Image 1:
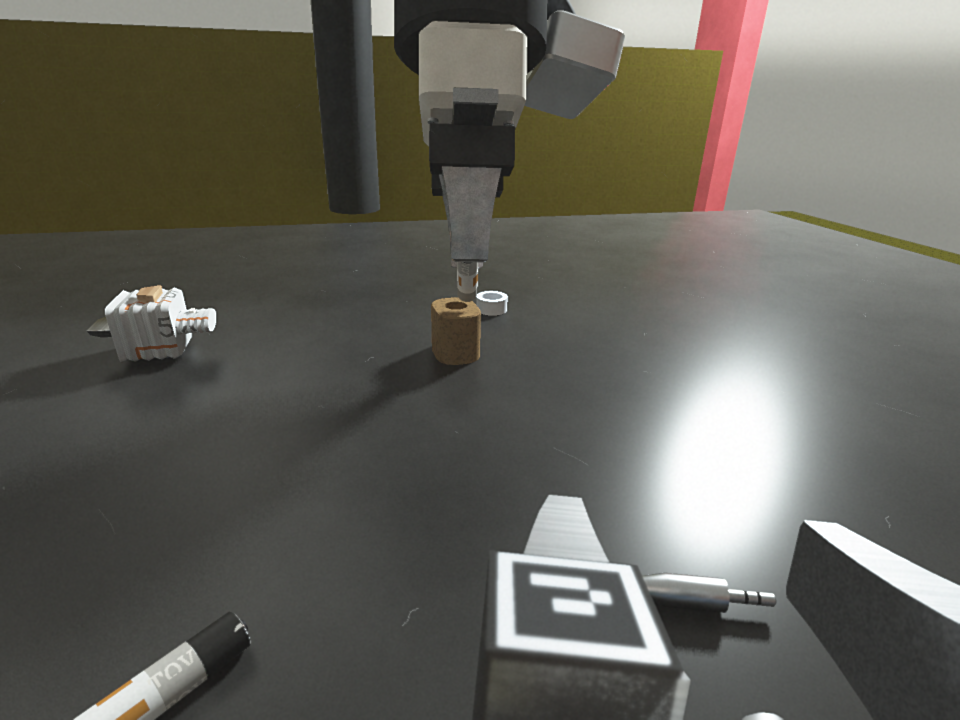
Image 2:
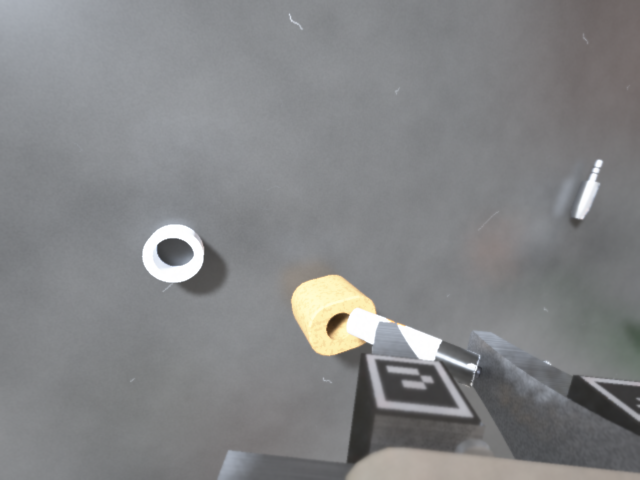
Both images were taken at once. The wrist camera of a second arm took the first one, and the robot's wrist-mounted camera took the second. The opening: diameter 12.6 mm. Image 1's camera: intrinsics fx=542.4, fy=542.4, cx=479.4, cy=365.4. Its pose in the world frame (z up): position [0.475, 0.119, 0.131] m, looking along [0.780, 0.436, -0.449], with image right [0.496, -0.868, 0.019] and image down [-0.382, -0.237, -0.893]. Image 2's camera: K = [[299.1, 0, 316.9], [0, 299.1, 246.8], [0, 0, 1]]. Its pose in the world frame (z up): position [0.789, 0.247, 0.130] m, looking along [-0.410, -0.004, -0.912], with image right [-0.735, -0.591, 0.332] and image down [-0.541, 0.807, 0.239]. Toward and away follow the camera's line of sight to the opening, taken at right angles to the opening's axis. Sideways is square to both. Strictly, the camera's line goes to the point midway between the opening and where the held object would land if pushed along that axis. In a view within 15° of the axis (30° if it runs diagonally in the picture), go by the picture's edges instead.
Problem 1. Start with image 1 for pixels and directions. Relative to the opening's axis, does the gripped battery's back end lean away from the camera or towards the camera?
Towards
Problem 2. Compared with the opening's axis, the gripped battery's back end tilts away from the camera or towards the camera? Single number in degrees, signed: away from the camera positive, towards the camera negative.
-34.8
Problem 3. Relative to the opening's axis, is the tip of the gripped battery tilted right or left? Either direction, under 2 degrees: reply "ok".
ok
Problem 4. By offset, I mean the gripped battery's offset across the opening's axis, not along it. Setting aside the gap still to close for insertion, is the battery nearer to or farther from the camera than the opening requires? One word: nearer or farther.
nearer
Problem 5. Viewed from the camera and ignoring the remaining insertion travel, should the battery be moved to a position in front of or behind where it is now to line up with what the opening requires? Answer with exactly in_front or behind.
behind
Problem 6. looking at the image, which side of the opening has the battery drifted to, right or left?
right
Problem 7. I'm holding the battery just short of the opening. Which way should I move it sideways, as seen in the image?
Left.
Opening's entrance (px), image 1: (455, 305)
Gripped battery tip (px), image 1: (467, 294)
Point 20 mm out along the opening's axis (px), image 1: (455, 269)
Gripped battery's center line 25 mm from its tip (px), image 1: (467, 264)
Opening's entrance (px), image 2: (340, 326)
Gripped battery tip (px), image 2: (353, 320)
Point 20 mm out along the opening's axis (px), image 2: (362, 353)
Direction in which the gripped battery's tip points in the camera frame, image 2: [-0.81, -0.23, 0.55]
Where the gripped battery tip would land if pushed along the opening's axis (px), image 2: (345, 312)
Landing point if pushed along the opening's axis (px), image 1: (467, 306)
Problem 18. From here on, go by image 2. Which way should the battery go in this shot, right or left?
It should go left.
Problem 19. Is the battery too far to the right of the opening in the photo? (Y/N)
Y
